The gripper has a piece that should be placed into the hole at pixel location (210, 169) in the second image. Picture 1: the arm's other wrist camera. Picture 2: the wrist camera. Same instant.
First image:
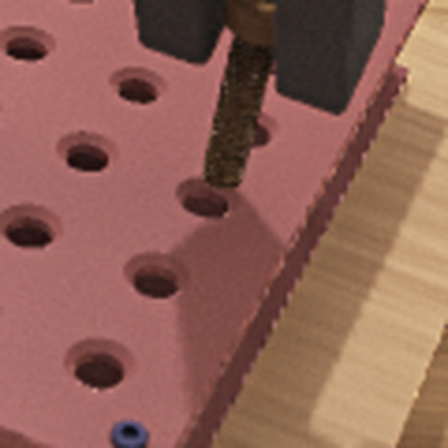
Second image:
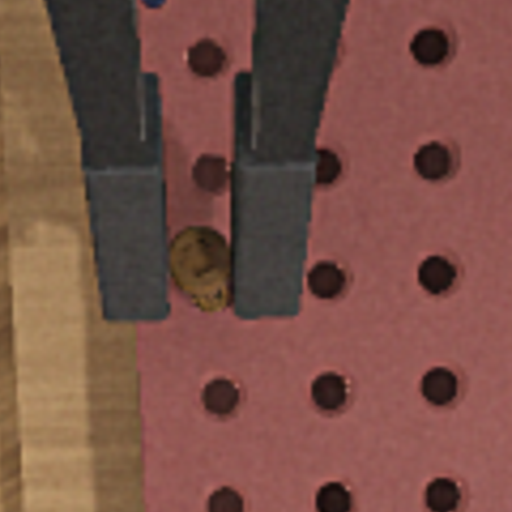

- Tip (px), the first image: x=221, y=177
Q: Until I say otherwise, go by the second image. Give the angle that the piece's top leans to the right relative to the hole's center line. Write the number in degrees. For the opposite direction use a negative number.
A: -2
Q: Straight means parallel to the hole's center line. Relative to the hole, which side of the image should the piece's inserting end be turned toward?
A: Left
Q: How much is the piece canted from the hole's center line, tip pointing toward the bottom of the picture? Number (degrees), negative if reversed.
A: 0
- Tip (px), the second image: x=210, y=295
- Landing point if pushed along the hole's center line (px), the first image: x=219, y=190
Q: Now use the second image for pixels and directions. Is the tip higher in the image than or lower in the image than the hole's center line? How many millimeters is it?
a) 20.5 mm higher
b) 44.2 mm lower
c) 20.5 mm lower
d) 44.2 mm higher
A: c
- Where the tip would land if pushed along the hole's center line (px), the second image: x=210, y=297
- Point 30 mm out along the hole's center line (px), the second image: x=206, y=110
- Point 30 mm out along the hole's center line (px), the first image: x=188, y=86
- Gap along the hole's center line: 2.3 mm
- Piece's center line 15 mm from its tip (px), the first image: x=243, y=89
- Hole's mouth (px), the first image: x=157, y=275
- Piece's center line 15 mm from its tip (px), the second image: x=205, y=278
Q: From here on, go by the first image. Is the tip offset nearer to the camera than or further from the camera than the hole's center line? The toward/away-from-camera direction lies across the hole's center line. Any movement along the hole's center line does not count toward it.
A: Further
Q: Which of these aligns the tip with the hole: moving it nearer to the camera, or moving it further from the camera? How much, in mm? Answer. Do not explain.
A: 19.6 mm nearer
